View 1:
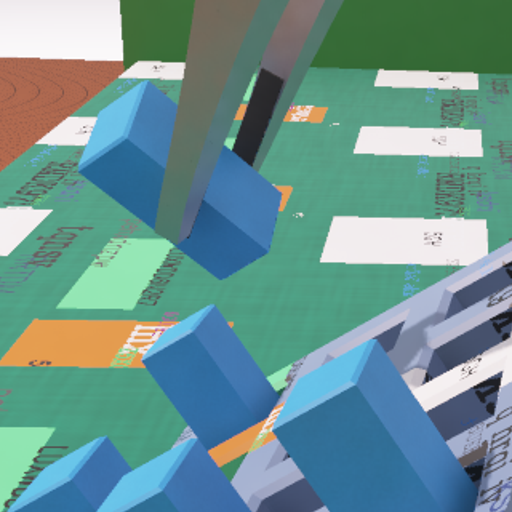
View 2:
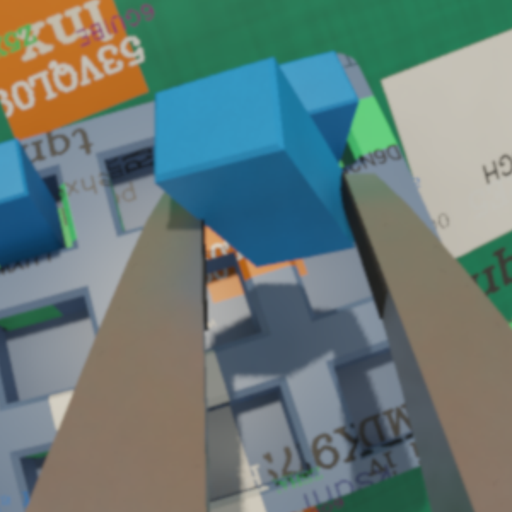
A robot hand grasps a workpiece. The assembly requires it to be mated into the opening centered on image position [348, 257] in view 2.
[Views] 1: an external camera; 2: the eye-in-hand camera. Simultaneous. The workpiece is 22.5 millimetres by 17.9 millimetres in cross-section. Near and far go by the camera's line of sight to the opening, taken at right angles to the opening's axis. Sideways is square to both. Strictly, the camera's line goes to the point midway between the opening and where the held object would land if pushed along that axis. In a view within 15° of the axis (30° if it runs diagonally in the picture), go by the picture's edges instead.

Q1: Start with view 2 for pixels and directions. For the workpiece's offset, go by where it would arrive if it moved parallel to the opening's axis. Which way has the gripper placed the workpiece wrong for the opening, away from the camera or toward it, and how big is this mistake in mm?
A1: Toward the camera, 14 mm.

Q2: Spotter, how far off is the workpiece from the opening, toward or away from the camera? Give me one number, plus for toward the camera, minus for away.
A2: +14 mm

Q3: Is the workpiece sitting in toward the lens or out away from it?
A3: in

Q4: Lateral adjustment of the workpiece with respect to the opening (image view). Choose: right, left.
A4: Right

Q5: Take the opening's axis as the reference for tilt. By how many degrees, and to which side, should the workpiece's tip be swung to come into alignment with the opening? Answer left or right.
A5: 22 degrees, left

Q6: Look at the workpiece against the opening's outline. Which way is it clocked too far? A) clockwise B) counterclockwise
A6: A
